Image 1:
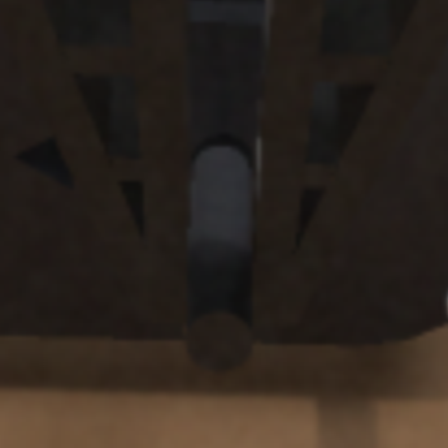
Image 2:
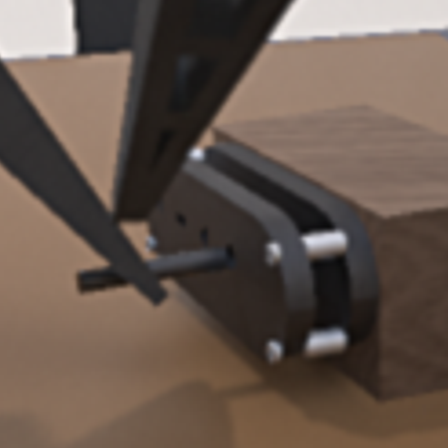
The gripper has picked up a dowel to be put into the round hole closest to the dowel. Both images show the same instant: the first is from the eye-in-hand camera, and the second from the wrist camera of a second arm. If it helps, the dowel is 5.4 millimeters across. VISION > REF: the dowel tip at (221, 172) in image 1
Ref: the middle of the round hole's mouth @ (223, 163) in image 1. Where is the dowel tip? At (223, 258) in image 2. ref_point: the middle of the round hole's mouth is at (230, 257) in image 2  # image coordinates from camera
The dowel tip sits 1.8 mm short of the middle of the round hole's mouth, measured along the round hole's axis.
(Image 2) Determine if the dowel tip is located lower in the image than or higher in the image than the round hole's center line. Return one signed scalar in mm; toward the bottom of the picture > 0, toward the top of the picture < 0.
+0.1
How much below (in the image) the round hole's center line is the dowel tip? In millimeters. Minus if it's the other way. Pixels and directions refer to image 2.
+0.1
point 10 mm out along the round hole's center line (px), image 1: (222, 205)
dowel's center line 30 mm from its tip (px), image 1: (219, 314)
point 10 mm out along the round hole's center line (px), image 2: (190, 263)
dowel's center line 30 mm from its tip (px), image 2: (99, 279)
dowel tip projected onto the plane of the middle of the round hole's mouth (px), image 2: (230, 257)
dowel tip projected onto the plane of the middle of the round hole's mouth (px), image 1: (221, 164)
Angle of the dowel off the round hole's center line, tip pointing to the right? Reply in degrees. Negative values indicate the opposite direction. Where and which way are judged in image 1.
0
